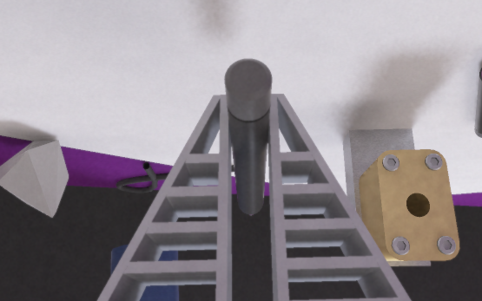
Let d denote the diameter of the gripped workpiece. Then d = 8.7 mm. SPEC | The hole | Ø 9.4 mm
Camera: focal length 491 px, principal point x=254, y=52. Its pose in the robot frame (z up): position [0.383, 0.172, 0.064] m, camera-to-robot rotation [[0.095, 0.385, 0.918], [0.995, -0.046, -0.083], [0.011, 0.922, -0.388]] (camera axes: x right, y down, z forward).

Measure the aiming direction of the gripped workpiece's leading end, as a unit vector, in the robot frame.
[0.99, -0.10, 0.14]

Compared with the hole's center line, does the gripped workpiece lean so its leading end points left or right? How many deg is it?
left, 3°

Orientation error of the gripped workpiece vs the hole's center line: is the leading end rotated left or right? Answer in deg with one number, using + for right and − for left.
-3

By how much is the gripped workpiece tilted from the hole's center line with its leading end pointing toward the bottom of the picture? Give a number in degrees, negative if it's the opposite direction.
8

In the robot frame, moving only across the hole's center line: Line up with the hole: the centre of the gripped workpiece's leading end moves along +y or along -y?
+y

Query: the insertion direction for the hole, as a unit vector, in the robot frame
[1.00, -0.04, 0.00]

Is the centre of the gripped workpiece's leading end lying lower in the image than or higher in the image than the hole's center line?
lower

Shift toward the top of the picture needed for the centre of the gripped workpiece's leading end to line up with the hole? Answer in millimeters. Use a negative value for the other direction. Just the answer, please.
5

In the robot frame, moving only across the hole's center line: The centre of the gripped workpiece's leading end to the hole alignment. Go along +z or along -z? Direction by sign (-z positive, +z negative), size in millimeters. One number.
4

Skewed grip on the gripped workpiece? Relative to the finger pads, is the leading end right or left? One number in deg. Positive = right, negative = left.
0

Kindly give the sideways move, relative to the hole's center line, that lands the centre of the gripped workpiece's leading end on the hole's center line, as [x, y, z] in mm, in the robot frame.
[2.7, 66.5, -4.3]
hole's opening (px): x=418, y=204
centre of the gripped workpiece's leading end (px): x=250, y=214
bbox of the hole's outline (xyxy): [406, 193, 430, 217]
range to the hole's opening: 21.8 cm
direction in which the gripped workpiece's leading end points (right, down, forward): [0.00, 0.51, 0.86]
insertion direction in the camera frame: [0.05, 0.39, 0.92]
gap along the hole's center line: 19 mm
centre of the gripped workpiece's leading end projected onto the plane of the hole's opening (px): x=253, y=218
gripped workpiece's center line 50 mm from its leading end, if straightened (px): x=239, y=199
